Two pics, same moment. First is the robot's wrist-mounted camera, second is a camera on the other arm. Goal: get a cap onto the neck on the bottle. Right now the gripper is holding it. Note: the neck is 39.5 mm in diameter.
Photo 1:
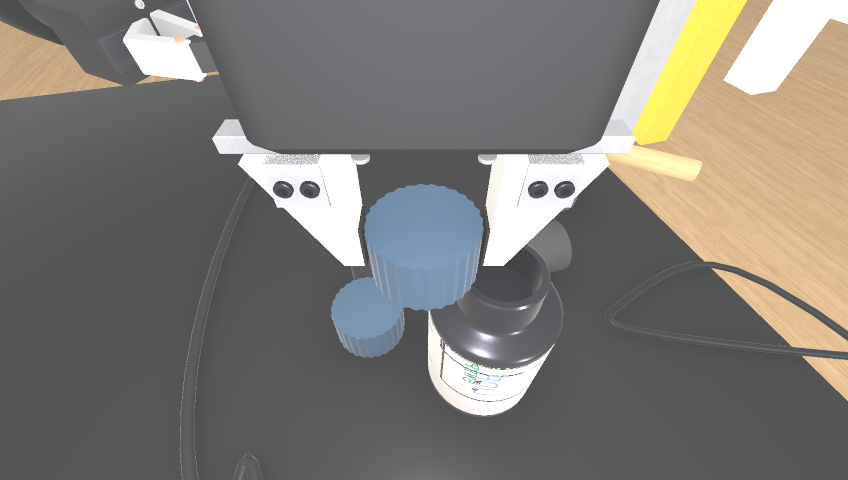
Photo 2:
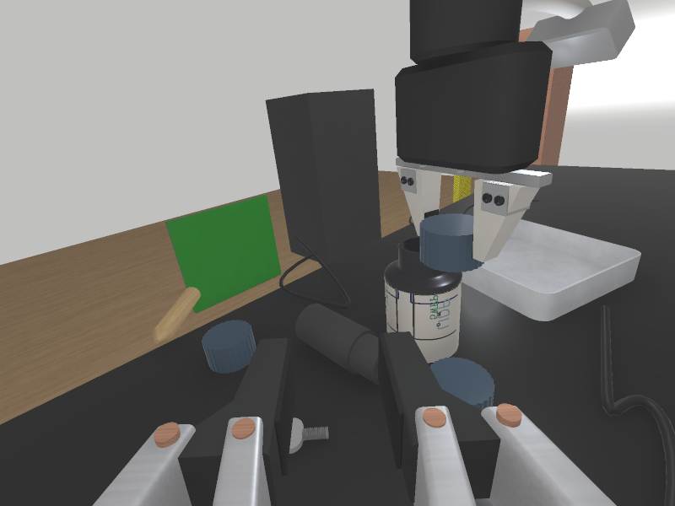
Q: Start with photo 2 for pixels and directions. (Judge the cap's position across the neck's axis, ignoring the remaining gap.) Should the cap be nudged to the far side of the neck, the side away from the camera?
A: Yes
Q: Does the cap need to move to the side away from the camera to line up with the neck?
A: Yes
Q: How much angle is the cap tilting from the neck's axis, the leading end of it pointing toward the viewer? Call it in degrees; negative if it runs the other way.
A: -1.0
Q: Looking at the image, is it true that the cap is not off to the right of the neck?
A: No
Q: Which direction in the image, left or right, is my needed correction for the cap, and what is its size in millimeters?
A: Left, 21.7 mm
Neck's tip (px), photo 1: (504, 269)
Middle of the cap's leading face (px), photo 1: (424, 265)
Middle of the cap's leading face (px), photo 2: (451, 257)
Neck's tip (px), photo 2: (422, 244)
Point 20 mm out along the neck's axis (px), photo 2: (422, 221)
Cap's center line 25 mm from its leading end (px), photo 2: (452, 225)
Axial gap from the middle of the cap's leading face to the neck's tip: 0.5 mm
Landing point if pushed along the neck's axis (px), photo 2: (451, 258)
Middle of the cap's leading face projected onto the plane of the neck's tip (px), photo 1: (424, 265)
